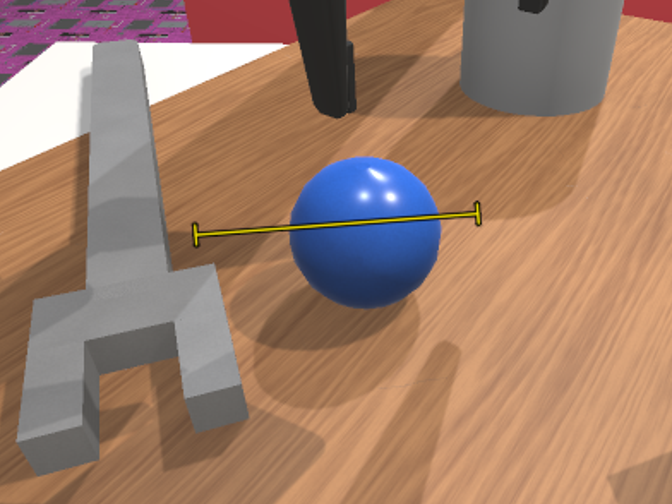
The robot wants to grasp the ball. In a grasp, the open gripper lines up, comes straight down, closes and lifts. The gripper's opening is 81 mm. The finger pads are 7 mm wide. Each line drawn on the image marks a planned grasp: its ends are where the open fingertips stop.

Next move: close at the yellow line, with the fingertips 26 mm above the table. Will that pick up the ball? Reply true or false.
true
